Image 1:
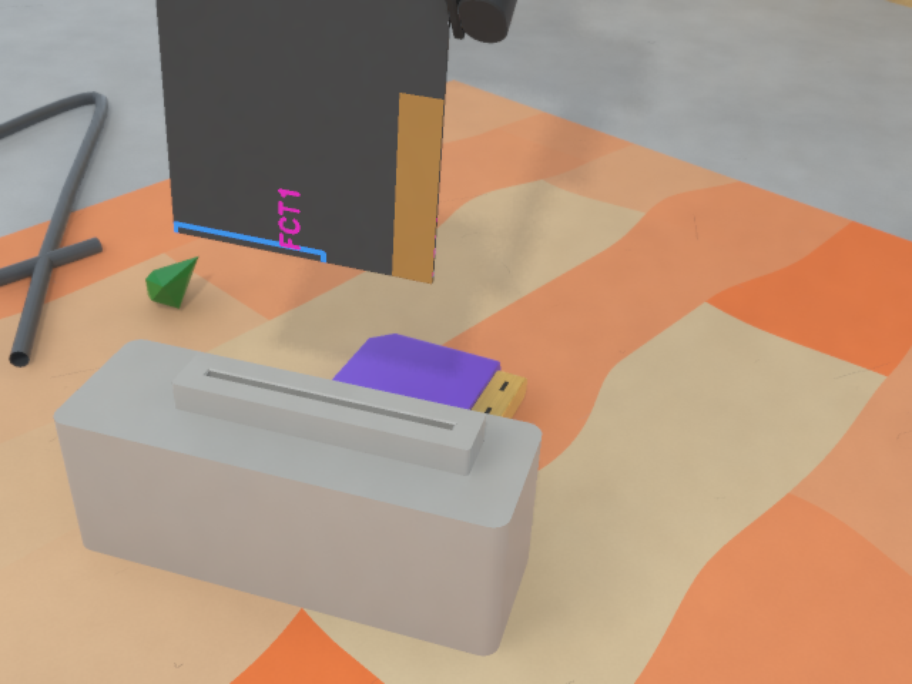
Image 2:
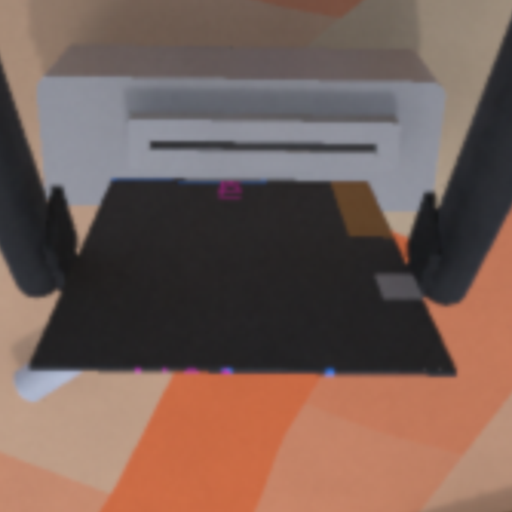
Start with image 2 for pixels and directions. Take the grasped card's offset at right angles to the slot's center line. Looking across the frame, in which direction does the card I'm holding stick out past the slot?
To the left.

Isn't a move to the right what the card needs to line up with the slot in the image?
Yes

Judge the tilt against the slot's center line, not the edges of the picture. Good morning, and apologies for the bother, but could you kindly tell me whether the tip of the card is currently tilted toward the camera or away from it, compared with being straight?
Away

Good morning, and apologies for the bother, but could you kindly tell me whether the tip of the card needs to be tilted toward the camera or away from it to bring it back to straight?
Toward

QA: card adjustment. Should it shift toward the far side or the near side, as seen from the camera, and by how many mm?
Far side, 2.5 mm
